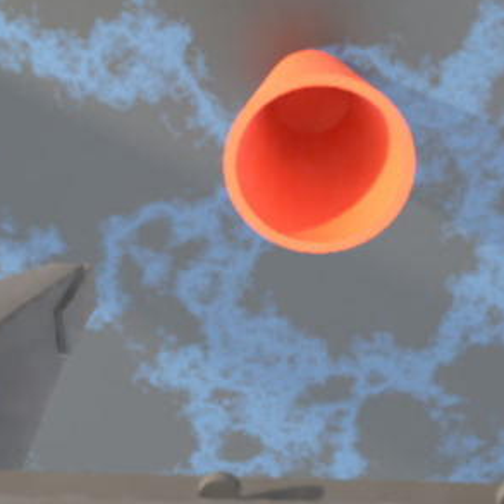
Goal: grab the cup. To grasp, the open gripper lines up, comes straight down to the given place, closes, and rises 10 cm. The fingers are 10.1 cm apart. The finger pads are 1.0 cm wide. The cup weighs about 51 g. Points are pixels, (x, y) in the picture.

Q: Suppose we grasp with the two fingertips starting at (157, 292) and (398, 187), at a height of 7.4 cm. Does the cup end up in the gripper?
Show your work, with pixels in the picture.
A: Way in: a finger hits the cup at (404, 201).
Answer: No.
